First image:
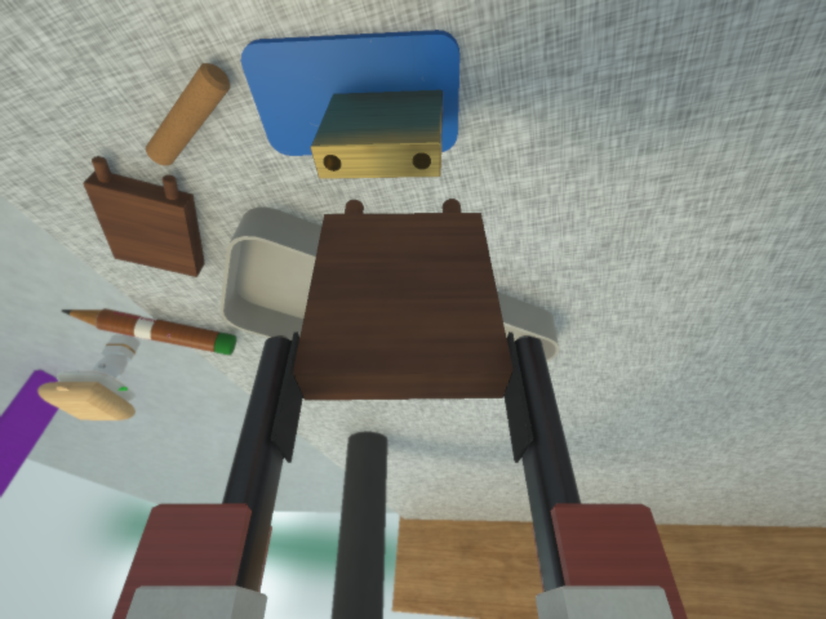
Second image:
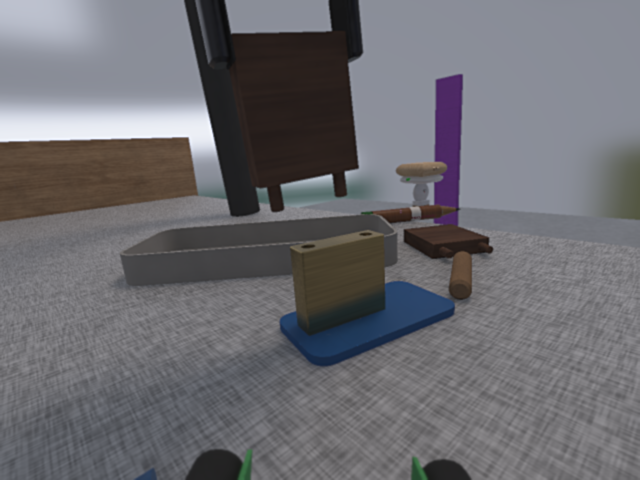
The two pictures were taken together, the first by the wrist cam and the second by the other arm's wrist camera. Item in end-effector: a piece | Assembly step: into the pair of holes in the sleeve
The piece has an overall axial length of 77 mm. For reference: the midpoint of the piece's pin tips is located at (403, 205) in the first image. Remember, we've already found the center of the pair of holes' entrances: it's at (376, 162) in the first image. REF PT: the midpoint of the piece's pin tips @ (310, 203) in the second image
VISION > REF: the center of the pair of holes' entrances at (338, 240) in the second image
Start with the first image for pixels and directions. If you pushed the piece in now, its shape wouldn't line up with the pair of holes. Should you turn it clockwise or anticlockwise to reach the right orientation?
Turn it anticlockwise.

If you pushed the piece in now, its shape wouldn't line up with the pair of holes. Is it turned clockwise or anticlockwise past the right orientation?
It's turned clockwise past it.

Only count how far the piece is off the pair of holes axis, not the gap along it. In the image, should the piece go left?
Yes

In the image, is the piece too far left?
No

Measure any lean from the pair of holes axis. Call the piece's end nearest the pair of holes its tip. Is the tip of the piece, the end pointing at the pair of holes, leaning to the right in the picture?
No

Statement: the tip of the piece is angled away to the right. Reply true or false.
false

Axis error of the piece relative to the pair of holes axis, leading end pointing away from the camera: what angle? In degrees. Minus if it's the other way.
2

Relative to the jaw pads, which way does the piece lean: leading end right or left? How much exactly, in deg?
1° left

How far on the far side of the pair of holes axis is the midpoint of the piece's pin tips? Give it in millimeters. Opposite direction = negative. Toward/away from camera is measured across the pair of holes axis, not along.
2.2

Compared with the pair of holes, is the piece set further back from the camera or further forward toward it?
Further back
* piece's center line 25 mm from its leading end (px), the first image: (403, 250)
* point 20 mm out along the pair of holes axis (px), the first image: (369, 192)
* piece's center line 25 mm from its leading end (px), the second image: (303, 154)
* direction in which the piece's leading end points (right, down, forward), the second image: [0.14, 0.94, 0.31]
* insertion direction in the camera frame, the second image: [0.07, 0.97, 0.25]
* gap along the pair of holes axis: 21.0 mm
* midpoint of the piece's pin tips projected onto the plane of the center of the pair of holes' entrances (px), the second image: (313, 242)
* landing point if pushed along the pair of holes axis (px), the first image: (407, 173)

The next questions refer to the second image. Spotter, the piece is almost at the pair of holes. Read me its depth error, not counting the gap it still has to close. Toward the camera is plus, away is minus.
+1.1 mm

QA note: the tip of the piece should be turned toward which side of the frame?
Left
